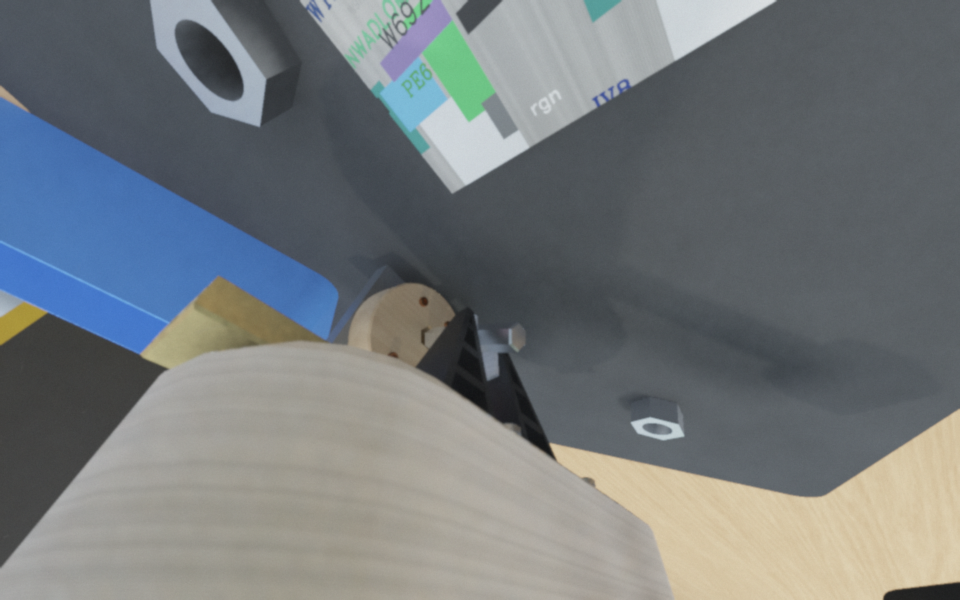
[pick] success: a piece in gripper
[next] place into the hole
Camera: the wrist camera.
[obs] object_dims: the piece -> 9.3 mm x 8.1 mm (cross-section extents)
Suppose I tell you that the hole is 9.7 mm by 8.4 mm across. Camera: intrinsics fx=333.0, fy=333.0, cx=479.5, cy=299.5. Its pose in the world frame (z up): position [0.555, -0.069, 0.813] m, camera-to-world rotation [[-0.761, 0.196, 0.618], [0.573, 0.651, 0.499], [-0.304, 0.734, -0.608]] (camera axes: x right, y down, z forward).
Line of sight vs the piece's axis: 38 deg
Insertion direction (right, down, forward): [-0.76, 0.20, 0.62]
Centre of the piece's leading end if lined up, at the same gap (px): [432, 336]
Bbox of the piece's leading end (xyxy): [425, 329, 439, 349]
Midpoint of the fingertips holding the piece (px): [480, 326]

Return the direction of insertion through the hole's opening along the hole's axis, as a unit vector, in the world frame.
[1.00, 0.00, 0.00]
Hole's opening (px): [429, 337]
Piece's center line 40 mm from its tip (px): [514, 337]

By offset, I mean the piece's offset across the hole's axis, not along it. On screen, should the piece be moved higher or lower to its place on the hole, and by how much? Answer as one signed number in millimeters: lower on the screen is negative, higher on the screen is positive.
+1.0 mm

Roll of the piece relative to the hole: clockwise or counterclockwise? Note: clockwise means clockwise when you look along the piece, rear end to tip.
Counterclockwise

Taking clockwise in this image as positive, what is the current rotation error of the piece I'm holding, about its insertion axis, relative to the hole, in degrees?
-5°

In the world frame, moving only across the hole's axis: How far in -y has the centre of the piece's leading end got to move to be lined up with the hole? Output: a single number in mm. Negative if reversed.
0.5
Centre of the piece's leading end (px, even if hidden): [432, 339]
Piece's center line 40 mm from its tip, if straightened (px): [518, 323]
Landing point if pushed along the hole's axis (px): [429, 340]

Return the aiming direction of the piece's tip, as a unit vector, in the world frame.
[0.99, -0.01, -0.12]

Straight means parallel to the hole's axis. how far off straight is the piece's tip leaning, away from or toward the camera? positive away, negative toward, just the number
+4°

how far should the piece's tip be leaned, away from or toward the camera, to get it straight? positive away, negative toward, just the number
-4°

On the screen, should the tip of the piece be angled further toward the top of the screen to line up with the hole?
No
